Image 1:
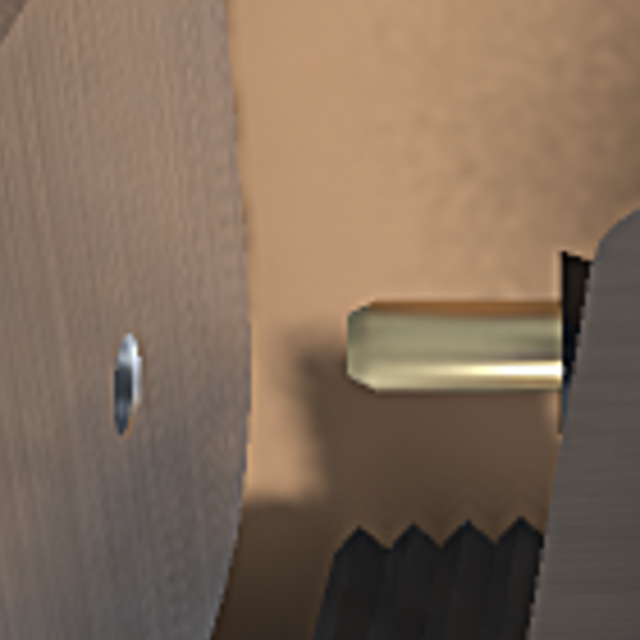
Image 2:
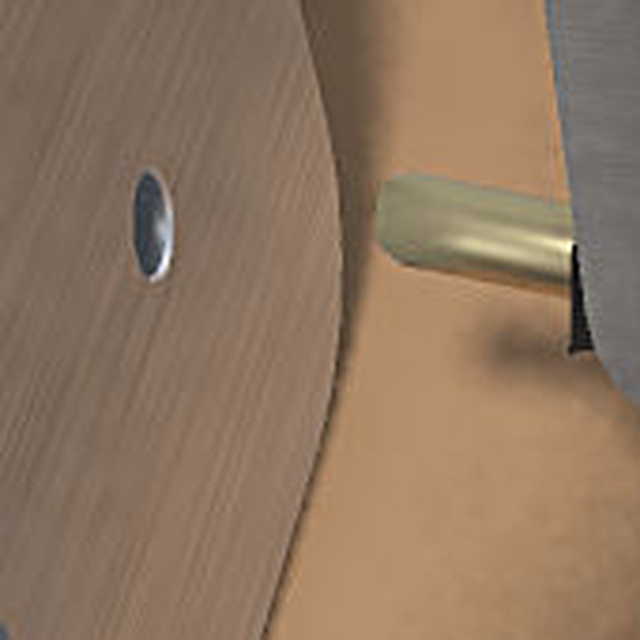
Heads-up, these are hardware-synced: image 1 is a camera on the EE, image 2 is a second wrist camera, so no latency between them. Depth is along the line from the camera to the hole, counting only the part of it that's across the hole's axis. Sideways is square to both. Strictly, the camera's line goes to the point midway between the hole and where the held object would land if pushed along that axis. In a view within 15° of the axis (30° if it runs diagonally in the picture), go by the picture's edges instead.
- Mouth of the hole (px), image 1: [127, 387]
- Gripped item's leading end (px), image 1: [349, 345]
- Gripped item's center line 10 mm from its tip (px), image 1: [506, 344]
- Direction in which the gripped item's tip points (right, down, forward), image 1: [-0.99, 0.00, -0.11]
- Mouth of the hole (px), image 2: [153, 225]
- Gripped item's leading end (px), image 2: [382, 213]
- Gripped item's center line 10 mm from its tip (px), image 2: [531, 243]
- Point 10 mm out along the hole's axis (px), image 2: [301, 243]
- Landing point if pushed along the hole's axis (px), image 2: [170, 187]
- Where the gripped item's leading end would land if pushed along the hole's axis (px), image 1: [122, 336]
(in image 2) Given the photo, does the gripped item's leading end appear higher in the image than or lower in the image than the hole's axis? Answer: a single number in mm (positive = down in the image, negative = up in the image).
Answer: -2.4
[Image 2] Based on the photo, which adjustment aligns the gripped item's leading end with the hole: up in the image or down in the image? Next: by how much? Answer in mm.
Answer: Down, 2.4 mm
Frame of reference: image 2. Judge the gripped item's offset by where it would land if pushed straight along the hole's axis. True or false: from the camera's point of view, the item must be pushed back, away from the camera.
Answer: False
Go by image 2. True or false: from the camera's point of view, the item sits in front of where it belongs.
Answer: False
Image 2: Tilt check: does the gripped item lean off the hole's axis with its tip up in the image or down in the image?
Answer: Up
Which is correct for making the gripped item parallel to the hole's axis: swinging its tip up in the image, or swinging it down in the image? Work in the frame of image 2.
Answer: Down
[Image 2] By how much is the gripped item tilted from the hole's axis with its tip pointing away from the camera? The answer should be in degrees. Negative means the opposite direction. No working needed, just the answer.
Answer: -3.4
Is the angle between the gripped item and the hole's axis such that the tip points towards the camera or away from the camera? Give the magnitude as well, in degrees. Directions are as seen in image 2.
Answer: Towards, 3.4 degrees
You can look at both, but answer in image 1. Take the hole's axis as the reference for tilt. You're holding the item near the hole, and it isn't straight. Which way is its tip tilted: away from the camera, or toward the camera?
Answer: toward
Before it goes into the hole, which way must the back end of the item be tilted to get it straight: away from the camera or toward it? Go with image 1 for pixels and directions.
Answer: The back end must be tilted 4.9° toward the camera.
